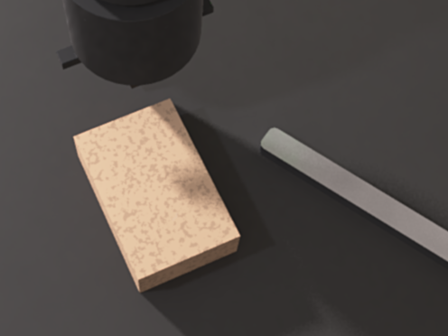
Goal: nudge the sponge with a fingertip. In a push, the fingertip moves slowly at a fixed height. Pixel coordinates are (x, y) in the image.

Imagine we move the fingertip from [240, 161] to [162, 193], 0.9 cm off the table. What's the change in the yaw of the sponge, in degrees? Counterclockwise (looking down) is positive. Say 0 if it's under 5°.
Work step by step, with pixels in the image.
In the image, it goes mostly left.
The center of mass is at [155, 193].
The push's line passes through the center of mass.
Pushing left, through the center of mass, slides it with almost no turn.
Answer: 0
